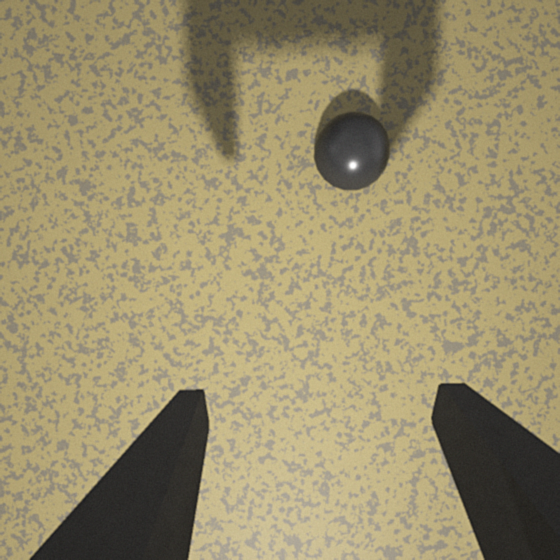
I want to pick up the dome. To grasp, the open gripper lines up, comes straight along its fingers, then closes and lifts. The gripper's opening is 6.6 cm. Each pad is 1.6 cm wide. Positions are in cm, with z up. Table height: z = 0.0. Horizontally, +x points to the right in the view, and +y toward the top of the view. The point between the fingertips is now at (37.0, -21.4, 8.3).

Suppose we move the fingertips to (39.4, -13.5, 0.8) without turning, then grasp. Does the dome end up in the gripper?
No.

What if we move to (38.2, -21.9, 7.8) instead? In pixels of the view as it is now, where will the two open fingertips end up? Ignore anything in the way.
(248, 416) and (464, 411)

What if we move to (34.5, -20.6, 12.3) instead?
(18, 453) and (391, 445)

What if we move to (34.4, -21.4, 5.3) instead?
(153, 375) and (328, 371)

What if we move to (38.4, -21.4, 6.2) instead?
(259, 384) and (449, 379)
